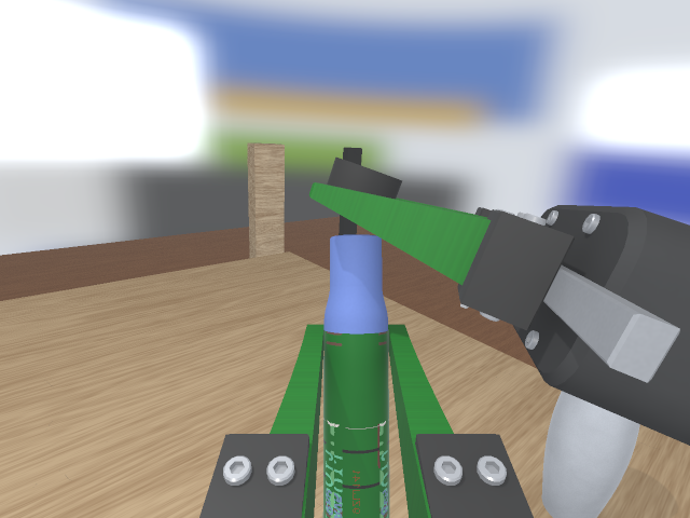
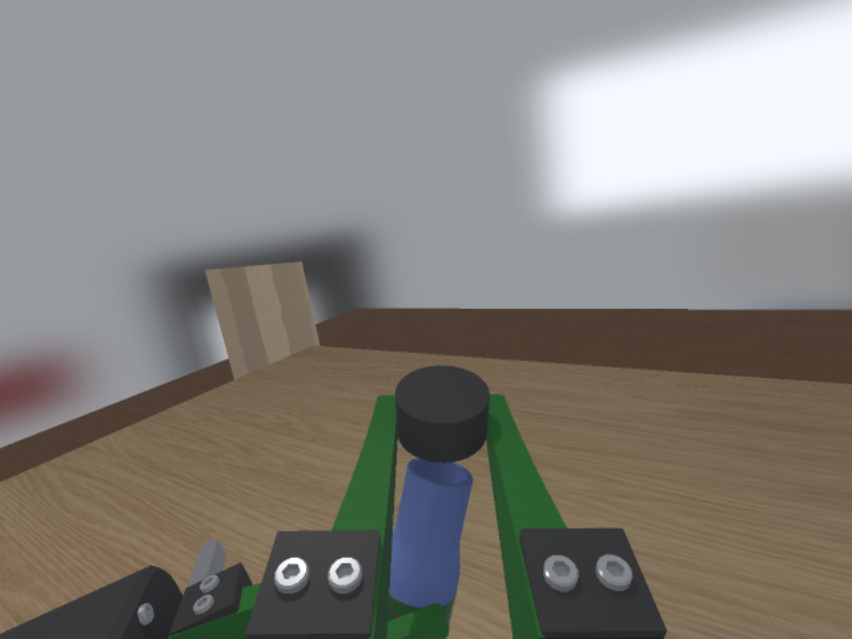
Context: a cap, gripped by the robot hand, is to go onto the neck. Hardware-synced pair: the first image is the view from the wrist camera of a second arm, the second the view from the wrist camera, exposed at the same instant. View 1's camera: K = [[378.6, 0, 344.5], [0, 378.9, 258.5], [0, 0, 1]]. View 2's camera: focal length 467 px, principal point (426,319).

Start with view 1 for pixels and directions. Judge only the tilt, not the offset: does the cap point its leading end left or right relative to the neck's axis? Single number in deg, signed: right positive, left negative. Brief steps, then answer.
Leading end at (356,204)
10 mm back along its center line: (367,175)
If it were straight, that would be at (356,174)
The difference has a component of 10.4 px right
At about 3.08 px/mm, that's 10.4 / 3.08 = 3.4 mm
Its rear end leans asin(3.4 / 10) = 20° that way, so its leading end points left
Answer: -20
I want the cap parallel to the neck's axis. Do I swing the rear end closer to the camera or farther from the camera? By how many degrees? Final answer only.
farther, 17°
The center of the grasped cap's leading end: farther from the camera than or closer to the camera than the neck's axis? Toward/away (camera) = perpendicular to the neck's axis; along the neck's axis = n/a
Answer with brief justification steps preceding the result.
View 1: leading end at (356,204), neck at (355,237)
View 2: leading end at (441,430), neck at (440,470)
Let g be the gap along the axis, d the offset away from view 1's camera, and s the offset to the right in view 1
s ≈ 0.2 mm
In view 1 it looks 10.7 mm out along the axis: 0.99 g - 0.12 d = 10.7
In view 2 it looks -1.8 mm across the axis (right is positive): 0.94 d + 0.34 s = -1.8
Solving: g = 10.6 mm, d = -2.0 mm
Answer: closer
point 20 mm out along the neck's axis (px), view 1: (355,177)
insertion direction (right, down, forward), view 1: [0.00, 1.00, -0.06]
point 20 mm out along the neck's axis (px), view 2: (456,395)
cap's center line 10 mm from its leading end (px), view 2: (442,398)
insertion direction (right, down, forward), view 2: [-0.20, 0.98, 0.09]
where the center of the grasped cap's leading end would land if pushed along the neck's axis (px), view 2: (433,470)
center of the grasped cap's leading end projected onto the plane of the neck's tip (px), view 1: (356,236)
